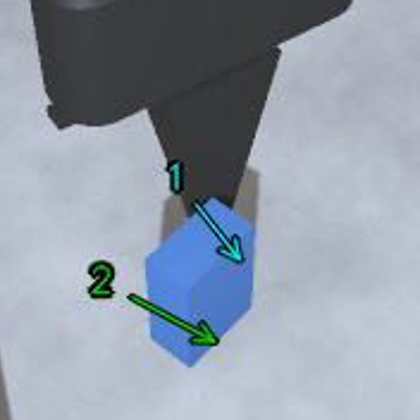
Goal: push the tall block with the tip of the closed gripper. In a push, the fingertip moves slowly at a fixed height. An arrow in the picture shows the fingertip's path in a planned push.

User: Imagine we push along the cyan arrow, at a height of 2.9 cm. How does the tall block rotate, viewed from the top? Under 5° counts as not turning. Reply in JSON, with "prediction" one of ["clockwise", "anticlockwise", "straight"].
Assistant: {"prediction": "clockwise"}
